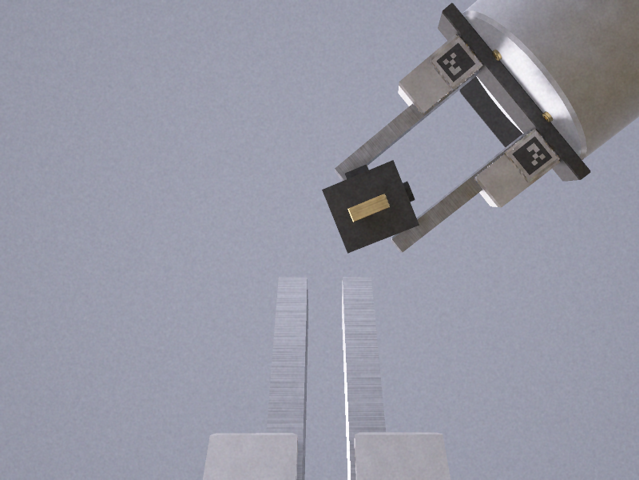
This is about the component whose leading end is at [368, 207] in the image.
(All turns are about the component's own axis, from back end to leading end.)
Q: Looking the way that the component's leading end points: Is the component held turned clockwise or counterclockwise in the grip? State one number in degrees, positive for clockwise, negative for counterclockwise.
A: -16.9
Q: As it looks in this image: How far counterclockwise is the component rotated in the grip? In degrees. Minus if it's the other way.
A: -16.9
